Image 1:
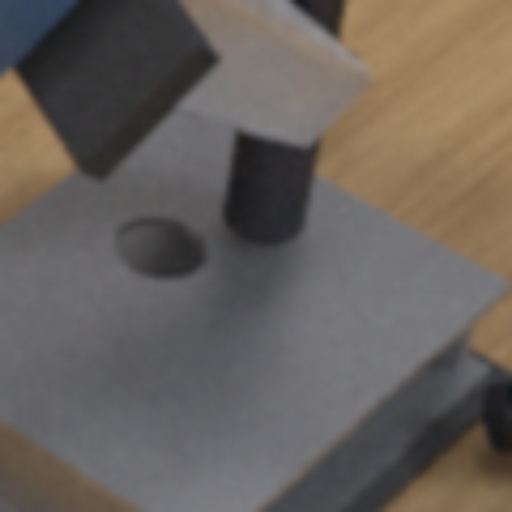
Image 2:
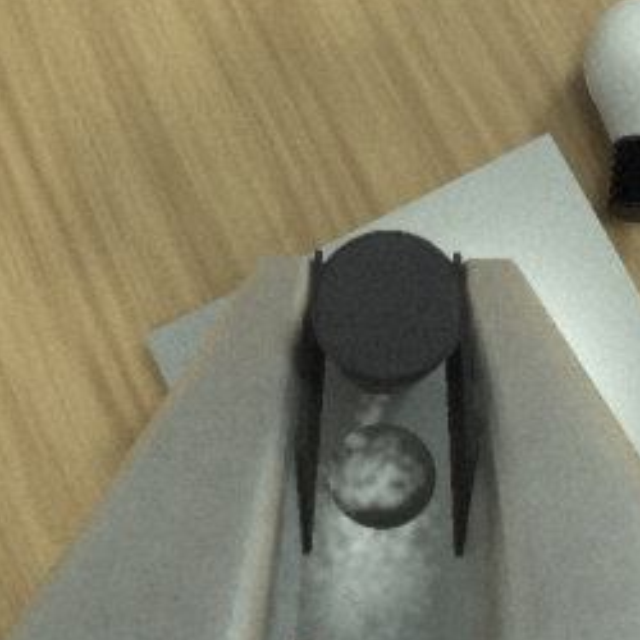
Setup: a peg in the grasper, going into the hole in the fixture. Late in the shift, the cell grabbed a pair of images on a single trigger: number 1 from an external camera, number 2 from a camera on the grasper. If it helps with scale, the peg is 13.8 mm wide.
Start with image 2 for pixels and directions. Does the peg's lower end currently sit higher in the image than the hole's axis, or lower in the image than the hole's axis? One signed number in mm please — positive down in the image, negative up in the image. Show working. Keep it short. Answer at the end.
Leading end at [384, 348], hole at [382, 476]
Gap along the axis ≈ 1.4 mm
Pushed straight in, it lands at [384, 348]
Its miss has a component of 128.4 px up in the image
Scale that way ≈ 6.93 px/mm
Offset = 128.4 / 6.93 = 18.5 mm
So: -18.5
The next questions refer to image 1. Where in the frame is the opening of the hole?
[160, 248]
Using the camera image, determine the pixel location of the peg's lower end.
[263, 219]
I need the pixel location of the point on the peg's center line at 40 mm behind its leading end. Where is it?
[296, 29]
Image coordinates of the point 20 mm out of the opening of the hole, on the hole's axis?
[175, 154]
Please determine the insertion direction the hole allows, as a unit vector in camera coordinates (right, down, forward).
[-0.03, 0.78, 0.62]
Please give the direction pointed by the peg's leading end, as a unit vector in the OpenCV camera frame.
[-0.03, 0.78, 0.63]
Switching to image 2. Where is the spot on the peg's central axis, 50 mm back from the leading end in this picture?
[388, 311]
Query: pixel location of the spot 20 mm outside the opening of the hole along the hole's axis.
[383, 486]
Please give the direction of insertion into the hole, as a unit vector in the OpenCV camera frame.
[0.02, 0.25, 0.97]
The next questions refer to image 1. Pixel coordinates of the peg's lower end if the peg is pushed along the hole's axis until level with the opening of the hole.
[262, 226]
